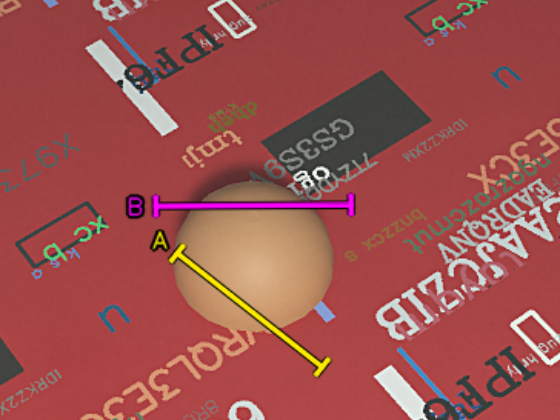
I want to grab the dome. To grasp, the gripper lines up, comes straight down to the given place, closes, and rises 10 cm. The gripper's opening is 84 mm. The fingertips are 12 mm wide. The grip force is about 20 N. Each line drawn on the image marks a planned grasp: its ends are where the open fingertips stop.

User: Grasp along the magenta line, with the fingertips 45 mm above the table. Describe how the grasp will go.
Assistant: The fingers miss it, and close on air.
